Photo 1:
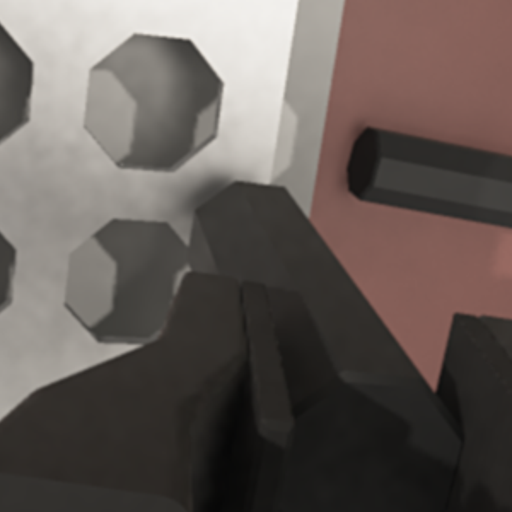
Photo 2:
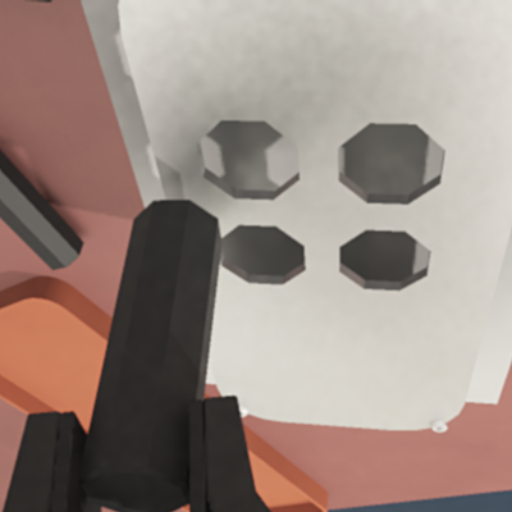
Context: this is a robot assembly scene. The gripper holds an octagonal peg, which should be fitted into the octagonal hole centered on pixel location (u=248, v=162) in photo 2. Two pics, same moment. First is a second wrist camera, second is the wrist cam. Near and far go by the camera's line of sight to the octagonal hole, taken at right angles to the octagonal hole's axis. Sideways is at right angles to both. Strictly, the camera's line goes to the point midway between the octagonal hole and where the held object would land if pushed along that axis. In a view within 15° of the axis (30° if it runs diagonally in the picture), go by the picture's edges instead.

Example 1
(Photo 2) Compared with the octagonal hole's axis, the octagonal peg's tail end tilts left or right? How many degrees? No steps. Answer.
right, 4°
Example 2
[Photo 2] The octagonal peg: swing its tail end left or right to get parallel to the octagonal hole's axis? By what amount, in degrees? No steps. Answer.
left, 4°
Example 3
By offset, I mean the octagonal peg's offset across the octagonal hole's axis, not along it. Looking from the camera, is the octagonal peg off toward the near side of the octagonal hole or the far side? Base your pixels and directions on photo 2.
Far side
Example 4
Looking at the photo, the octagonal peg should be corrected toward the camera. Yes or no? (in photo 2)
Yes
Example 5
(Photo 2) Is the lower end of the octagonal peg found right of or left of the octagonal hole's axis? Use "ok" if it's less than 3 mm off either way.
left
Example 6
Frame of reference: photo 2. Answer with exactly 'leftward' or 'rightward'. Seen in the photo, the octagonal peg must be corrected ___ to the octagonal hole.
rightward
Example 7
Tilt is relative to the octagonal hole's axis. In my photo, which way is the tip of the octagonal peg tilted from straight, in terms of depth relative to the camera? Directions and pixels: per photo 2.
Away from the camera
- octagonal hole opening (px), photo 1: (132, 283)
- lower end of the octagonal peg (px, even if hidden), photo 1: (248, 239)
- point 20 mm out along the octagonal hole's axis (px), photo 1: (155, 338)
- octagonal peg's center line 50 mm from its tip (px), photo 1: (340, 418)
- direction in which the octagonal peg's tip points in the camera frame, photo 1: [-0.11, -0.26, 0.96]
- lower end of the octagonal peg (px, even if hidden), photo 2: (179, 229)
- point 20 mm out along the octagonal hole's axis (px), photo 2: (232, 239)
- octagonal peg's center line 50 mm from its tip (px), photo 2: (142, 448)
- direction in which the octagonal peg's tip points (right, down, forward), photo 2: [0.05, -0.82, 0.57]
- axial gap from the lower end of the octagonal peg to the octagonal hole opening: 8.4 mm
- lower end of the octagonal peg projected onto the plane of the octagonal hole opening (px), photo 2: (186, 199)
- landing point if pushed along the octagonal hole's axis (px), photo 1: (234, 221)
